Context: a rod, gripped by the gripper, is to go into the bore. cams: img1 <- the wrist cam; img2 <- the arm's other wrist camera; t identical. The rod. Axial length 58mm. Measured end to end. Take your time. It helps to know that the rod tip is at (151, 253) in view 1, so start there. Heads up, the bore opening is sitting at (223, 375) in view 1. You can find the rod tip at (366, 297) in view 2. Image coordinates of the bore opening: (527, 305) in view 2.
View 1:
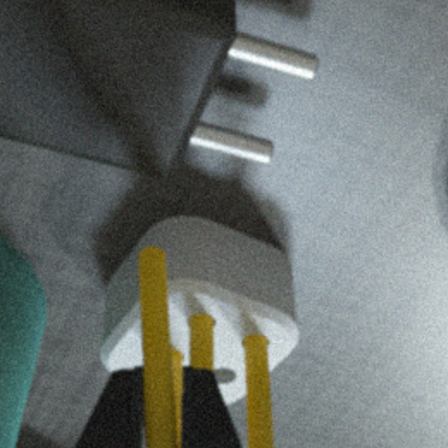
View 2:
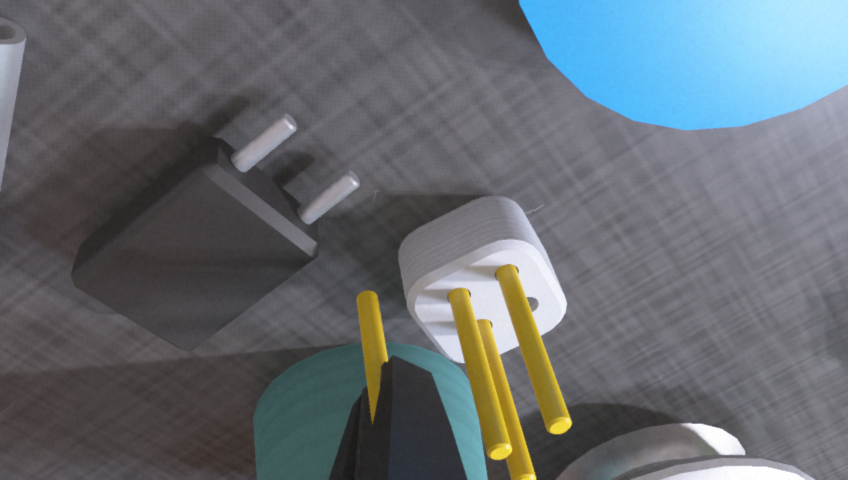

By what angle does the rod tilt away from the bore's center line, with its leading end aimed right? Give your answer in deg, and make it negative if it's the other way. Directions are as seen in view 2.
-1

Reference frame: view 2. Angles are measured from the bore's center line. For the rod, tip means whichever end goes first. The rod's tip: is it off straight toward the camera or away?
Away, by 5°.

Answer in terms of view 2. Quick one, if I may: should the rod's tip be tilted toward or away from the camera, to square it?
Toward

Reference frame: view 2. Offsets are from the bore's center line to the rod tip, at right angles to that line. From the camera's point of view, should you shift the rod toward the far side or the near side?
The far side

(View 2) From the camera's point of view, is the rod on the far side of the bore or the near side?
The near side
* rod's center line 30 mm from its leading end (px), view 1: (158, 392)
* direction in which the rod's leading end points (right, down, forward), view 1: [-0.08, -0.65, 0.76]
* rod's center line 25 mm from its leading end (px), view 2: (378, 376)
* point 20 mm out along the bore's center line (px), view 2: (550, 370)
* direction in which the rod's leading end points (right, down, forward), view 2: [-0.15, -0.54, 0.83]
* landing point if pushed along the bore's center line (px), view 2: (366, 296)
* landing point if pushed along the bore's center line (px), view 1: (151, 252)
